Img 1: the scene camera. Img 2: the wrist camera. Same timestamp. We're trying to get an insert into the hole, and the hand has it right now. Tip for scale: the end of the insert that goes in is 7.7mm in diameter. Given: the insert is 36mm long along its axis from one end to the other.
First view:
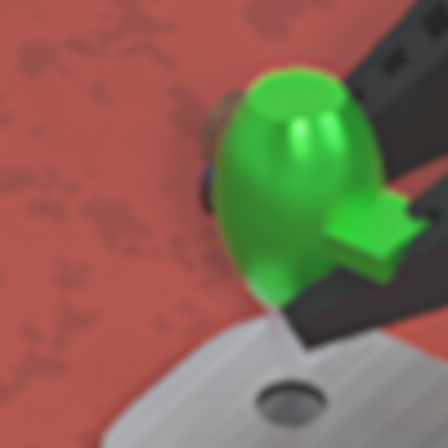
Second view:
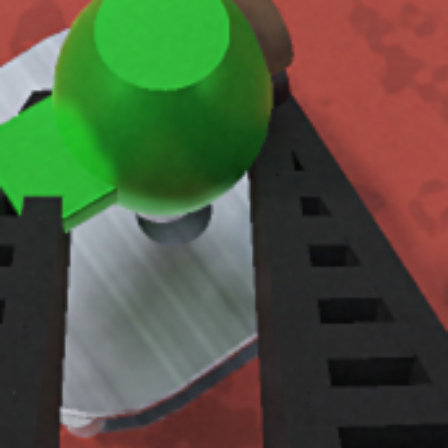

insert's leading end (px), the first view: [300, 349]
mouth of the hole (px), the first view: [291, 403]
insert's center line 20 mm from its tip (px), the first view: [298, 210]
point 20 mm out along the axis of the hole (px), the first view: [292, 273]
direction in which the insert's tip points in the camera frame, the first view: [-0.04, 0.80, 0.59]
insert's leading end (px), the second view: [162, 189]
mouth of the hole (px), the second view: [173, 209]
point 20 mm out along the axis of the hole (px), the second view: [162, 140]
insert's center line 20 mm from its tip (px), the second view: [162, 111]
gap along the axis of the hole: 9 mm
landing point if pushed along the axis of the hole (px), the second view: [167, 217]
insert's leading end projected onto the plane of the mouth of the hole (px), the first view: [300, 405]
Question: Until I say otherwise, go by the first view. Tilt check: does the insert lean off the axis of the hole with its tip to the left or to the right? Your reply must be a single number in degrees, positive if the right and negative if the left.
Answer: +1
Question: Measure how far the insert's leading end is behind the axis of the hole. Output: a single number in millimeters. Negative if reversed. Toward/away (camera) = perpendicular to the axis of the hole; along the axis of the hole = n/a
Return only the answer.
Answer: 0
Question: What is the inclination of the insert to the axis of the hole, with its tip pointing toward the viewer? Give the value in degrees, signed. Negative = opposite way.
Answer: +3
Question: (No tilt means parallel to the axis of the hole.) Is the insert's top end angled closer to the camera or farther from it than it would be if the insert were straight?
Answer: It's angled farther from the camera.
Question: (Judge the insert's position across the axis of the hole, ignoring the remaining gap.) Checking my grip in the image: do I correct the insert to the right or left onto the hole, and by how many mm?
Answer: Left, 1 mm
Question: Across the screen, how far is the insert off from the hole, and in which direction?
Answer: 1 mm to the right
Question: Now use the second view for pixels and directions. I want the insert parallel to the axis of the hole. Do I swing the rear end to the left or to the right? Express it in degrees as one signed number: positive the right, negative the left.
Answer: -4
